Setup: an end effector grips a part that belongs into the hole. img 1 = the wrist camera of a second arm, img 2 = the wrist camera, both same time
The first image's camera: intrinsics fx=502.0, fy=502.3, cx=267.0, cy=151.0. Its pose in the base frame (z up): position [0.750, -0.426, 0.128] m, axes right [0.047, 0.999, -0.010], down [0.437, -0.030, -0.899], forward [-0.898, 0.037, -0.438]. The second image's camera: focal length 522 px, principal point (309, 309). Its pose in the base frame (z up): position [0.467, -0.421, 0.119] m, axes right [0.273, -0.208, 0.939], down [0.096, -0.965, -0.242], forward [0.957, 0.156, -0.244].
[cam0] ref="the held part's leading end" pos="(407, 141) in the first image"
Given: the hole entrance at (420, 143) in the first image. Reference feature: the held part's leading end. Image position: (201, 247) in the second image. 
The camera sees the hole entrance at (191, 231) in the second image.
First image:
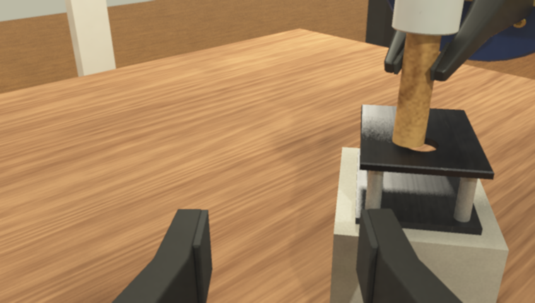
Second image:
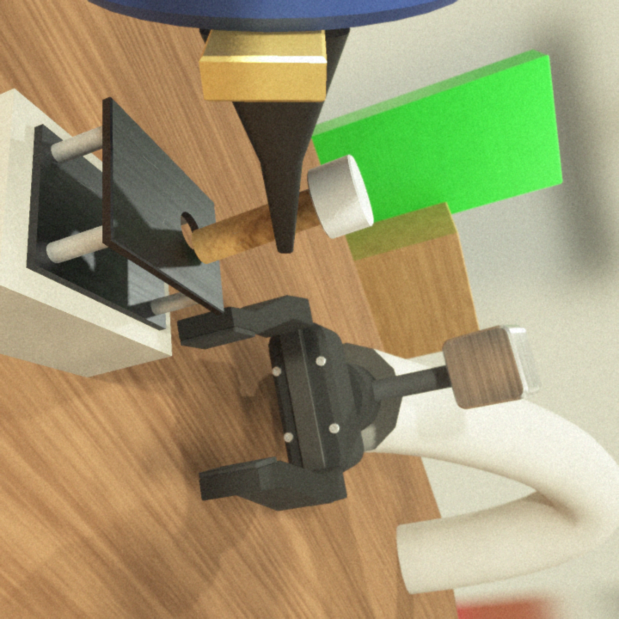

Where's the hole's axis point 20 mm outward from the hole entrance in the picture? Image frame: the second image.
(254, 211)
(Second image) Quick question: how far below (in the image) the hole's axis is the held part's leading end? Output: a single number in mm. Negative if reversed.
+5.1
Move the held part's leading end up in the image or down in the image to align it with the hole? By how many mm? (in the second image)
5.1 mm up
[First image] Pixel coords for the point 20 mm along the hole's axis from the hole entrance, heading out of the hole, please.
(428, 86)
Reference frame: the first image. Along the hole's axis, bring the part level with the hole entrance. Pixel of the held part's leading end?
(407, 145)
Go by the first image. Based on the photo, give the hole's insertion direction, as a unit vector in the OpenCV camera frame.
[0.01, 0.90, 0.44]
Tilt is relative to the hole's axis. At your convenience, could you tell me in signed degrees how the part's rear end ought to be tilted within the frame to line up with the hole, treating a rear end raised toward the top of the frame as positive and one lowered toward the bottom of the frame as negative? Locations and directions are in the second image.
-2°
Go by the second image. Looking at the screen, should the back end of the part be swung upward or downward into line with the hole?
downward
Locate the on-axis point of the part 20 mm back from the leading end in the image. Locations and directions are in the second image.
(263, 224)
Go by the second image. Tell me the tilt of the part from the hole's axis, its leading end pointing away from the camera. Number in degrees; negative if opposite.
+1
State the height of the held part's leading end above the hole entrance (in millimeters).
1.6
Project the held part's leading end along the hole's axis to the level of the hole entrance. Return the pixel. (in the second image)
(196, 248)
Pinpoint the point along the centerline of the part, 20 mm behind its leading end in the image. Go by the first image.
(416, 83)
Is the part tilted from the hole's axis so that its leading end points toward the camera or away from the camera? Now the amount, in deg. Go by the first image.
2° toward
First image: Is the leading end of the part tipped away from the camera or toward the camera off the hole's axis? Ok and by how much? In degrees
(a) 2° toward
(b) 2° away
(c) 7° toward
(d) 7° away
a
